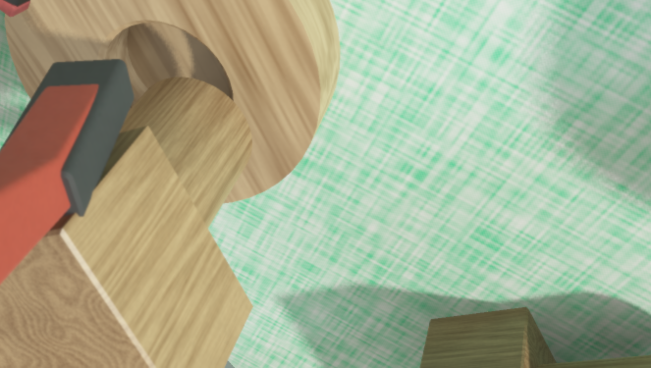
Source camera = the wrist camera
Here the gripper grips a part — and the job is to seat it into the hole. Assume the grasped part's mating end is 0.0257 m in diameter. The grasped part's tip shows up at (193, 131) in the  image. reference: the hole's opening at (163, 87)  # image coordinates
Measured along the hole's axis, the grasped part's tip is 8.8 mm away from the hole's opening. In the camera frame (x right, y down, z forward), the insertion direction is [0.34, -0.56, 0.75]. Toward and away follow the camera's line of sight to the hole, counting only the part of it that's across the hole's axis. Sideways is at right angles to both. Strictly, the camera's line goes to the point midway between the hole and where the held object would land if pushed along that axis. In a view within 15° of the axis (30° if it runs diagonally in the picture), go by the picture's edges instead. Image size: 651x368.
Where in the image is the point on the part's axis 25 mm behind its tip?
(140, 204)
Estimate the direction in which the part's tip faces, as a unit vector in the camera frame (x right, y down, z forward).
[0.34, -0.53, 0.77]
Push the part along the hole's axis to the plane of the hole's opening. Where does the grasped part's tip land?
(209, 108)
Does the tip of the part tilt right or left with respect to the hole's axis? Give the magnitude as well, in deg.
Right, 1°
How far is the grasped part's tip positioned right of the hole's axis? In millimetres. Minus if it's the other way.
10.7
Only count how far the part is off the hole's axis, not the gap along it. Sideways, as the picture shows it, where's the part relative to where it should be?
Too far right
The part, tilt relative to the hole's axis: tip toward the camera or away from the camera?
Away
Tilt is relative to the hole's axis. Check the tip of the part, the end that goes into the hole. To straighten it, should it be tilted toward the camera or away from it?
Toward the camera
